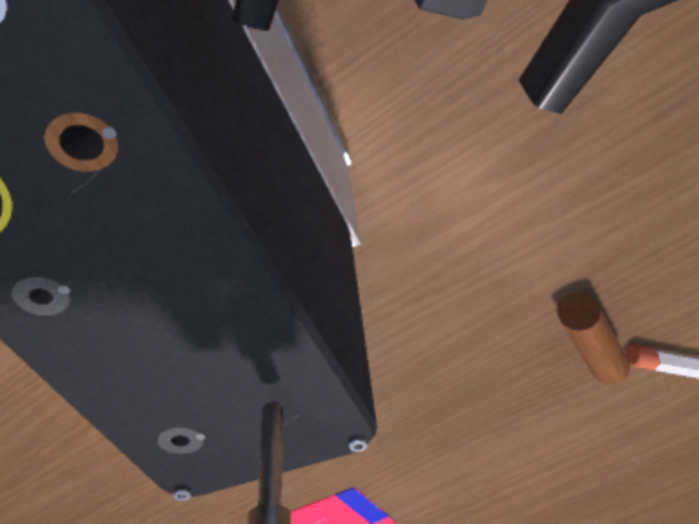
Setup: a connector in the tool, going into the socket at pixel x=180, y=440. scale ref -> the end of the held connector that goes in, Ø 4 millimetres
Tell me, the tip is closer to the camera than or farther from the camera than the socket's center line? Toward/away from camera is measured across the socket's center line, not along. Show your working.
Tip at (272, 405), socket at (180, 440)
Gap along the axis ≈ 4.0 mm
Pushed straight in, it lands at (273, 385)
Its miss has a component of 58.7 px closer to the camera
Scale that way ≈ 2.85 px/mm
Offset = 58.7 / 2.85 = 20.6 mm
So: closer
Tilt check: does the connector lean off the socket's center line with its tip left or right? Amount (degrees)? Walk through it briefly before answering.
Tip at (272, 405)
10 mm back along its center line: (271, 462)
If it were straight, that would be at (271, 462)
The difference has a component of 0.2 px left
At about 5.54 px/mm, that's 0.2 / 5.54 = 0.0 mm
Its back end leans asin(0.0 / 10) = 0° that way
So: 0 degrees
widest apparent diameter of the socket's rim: 20 px
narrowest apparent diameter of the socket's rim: 11 px
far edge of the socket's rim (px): (180, 446)
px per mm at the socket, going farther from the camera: 2.6
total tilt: 0 degrees
